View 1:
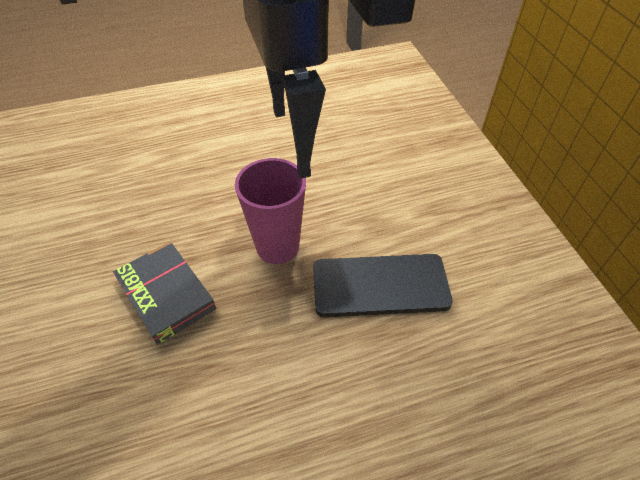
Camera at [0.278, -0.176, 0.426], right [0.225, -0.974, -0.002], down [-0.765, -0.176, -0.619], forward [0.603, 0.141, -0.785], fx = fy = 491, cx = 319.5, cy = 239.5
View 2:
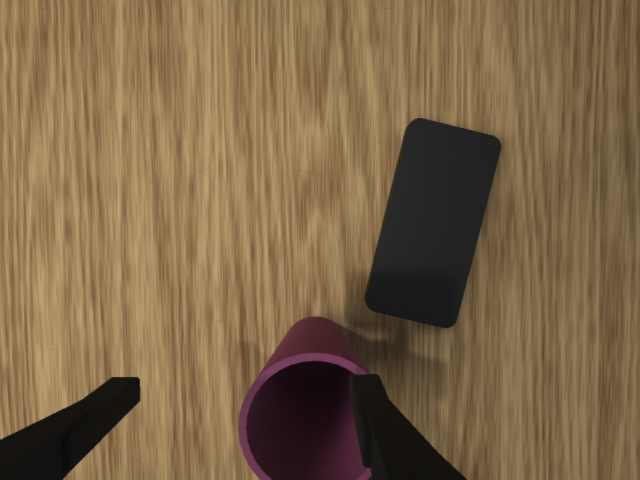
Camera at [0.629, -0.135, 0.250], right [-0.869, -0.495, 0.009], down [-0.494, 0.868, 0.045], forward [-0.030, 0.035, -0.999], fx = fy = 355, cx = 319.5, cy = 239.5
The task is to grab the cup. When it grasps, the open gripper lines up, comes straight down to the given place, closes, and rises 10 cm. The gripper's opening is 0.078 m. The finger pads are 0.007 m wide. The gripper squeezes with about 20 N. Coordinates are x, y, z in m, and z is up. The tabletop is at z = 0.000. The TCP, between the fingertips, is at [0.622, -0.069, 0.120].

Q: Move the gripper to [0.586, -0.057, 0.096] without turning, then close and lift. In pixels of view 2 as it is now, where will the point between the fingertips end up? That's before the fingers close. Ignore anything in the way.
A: [313, 425]

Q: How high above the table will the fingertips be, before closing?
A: 0.096 m

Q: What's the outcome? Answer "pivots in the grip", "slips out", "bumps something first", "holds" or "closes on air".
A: holds
